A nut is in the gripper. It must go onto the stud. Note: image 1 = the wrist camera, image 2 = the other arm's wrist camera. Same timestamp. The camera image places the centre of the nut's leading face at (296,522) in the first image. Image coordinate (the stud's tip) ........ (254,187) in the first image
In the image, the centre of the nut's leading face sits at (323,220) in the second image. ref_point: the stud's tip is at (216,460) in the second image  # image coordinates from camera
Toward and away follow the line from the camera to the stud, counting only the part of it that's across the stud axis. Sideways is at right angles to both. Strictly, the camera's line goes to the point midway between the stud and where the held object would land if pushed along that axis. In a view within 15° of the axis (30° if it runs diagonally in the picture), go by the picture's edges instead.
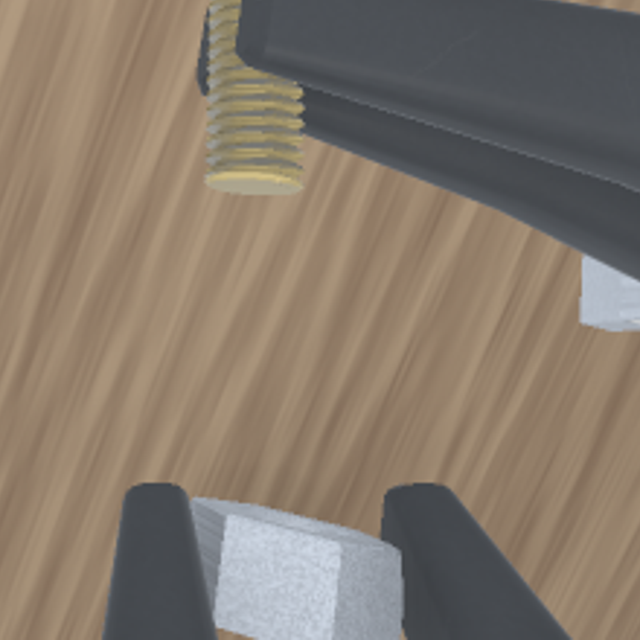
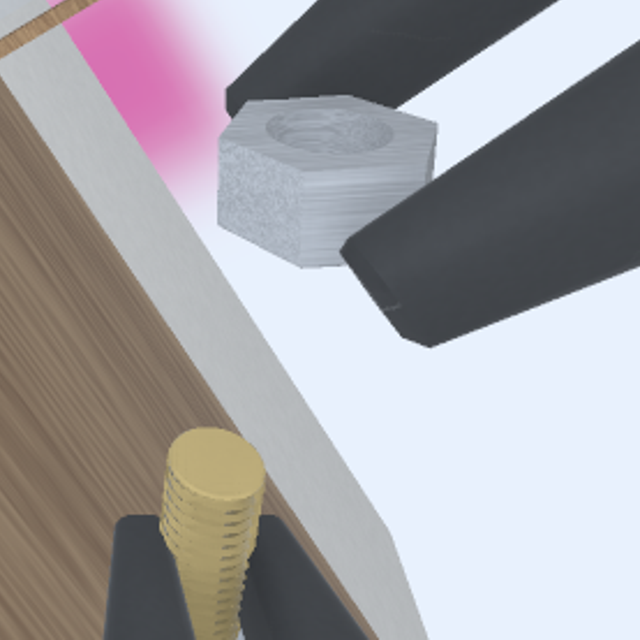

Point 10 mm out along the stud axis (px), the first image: (253,290)
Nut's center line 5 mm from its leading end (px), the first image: (289,584)
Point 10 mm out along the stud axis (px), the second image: (227,383)
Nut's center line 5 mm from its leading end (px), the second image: (326,168)
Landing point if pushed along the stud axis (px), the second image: (278,474)
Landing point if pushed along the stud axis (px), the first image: (295,181)

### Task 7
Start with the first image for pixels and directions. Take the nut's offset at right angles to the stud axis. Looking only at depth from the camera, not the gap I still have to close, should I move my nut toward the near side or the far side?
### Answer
Toward the far side.

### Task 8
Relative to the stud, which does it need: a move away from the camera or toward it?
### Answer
away

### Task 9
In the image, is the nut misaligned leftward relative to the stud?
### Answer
No

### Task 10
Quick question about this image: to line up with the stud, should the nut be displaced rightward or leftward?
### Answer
It should be displaced leftward.

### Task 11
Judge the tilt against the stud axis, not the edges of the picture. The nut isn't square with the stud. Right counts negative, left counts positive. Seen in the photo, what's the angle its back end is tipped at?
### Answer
6.9°

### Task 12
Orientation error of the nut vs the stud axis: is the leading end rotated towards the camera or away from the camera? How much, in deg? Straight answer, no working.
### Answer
Towards, 1.0°
